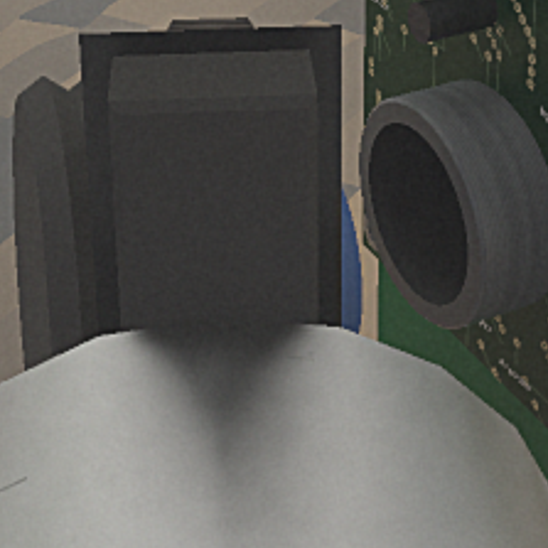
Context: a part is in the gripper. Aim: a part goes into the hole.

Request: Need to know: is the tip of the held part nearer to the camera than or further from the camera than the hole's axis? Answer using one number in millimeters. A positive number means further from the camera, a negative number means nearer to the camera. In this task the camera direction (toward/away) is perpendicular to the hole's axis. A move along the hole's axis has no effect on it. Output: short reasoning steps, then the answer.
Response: Leading end at [333, 258], hole at [415, 213]
Gap along the axis ≈ 11.2 mm
Pushed straight in, it lands at [432, 228]
Its miss has a component of 11.1 px nearer to the camera
Scale that way ≈ 4.64 px/mm
Offset = 11.1 / 4.64 = 2.4 mm
Final answer: -2.4

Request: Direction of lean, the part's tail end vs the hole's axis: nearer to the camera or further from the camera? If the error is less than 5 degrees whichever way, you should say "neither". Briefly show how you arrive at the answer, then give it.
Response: If it were straight, the part would be seen about 66° from end-on
It's seen about 74° from end-on
Its tail end leans 74 - 66 = 8° further from the camera, so its leading end points nearer to the camera
Final answer: further

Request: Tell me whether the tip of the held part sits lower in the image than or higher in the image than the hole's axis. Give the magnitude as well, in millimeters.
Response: lower, 1.9 mm

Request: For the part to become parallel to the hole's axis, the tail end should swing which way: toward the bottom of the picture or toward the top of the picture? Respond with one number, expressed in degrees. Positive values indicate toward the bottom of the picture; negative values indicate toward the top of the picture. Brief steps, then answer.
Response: Leading end at [333, 258]
20 mm back along its center line: [127, 282]
If it were straight, that would be at [139, 316]
The difference has a component of 36.5 px toward the top of the picture
At about 11.25 px/mm, that's 36.5 / 11.25 = 3.2 mm
Its tail end leans asin(3.2 / 20) = 9° that way, so its leading end points toward the bottom of the picture
Final answer: 9

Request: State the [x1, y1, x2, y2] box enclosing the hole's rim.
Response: [369, 122, 467, 305]

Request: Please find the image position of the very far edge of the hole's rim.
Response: [377, 225]

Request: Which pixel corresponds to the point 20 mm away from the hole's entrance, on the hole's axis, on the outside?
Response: [237, 265]

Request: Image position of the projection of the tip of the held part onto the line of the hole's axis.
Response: [317, 241]
